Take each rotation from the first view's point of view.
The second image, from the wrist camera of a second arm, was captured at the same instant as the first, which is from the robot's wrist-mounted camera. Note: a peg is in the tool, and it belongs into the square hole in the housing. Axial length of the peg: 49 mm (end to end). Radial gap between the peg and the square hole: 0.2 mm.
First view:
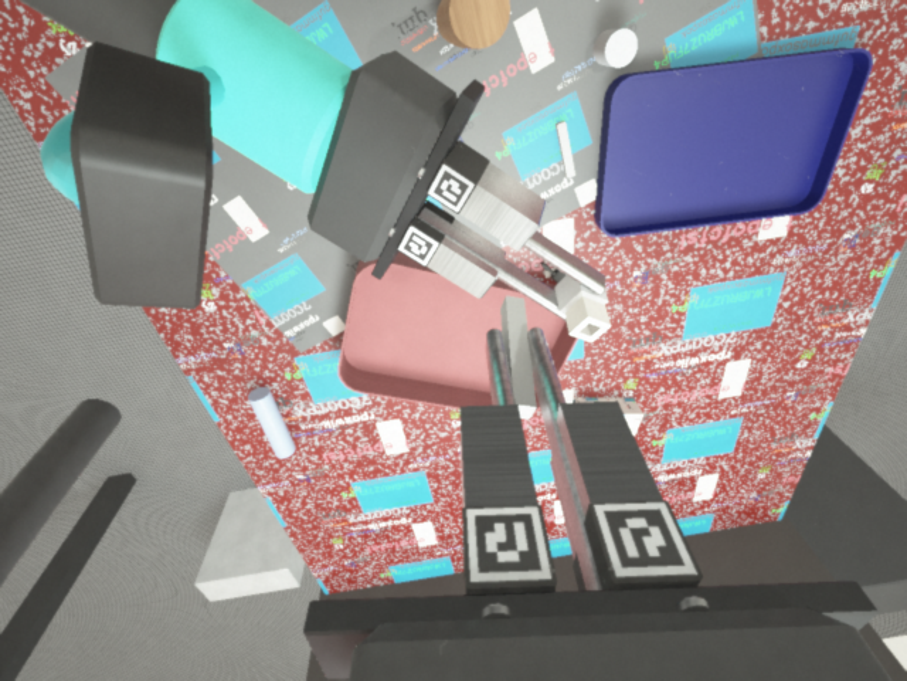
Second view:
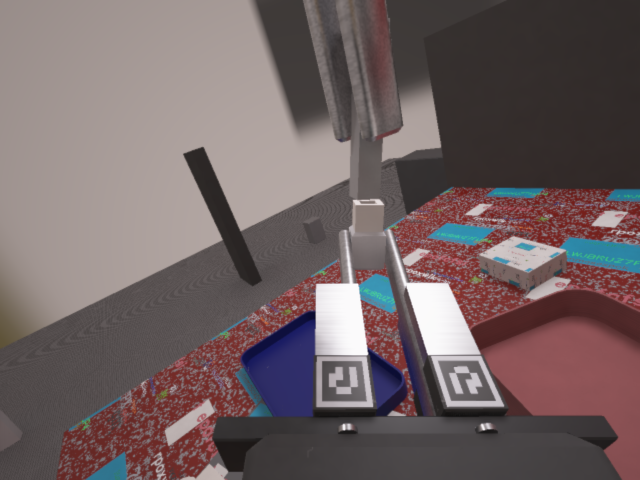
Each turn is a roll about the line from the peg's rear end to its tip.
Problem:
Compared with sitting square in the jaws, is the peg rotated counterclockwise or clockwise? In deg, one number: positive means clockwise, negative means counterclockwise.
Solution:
13

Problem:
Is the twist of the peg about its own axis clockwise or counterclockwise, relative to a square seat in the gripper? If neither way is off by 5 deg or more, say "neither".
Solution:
clockwise
